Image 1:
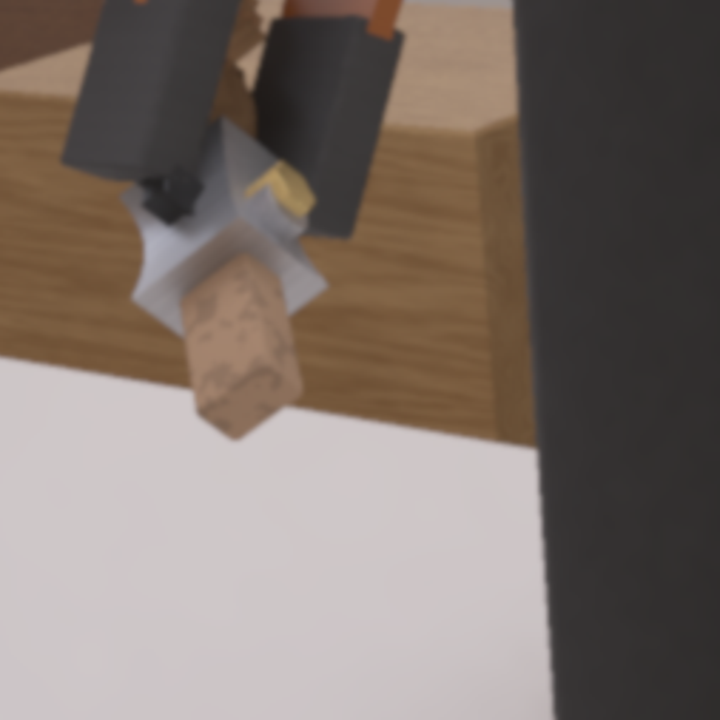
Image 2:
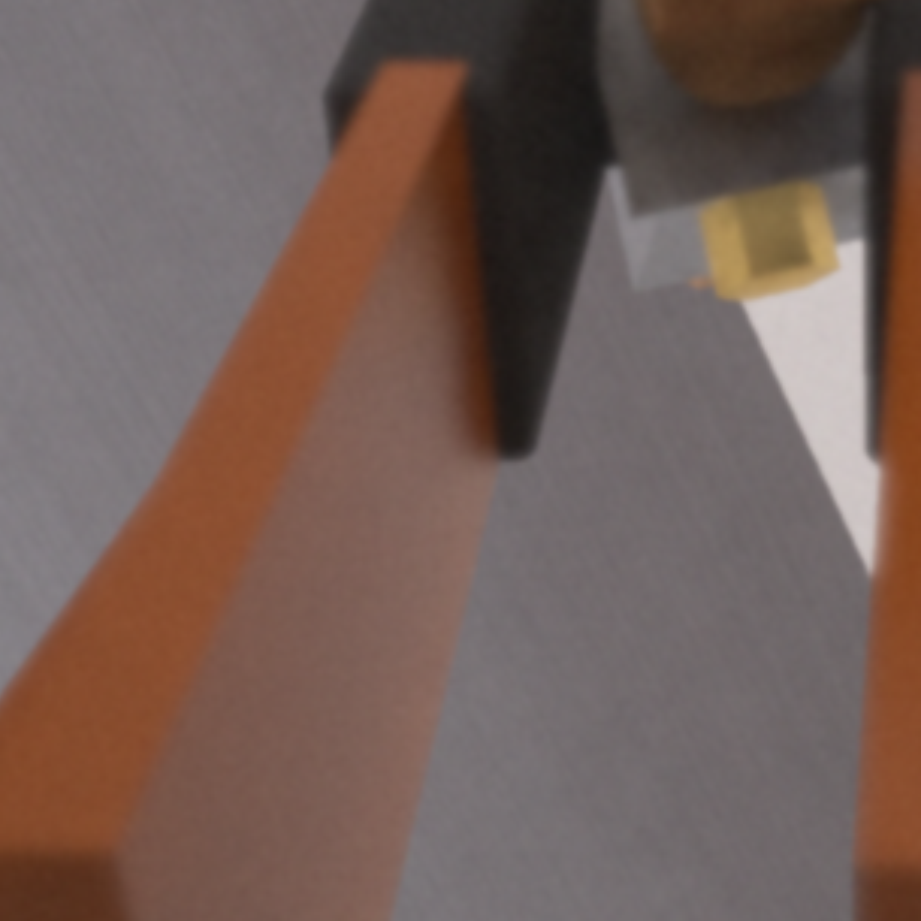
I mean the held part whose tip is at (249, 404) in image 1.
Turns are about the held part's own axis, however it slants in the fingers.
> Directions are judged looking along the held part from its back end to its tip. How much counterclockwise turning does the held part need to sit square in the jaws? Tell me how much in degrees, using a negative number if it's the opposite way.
-16
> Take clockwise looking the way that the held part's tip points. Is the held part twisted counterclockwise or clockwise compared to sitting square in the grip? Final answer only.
counterclockwise
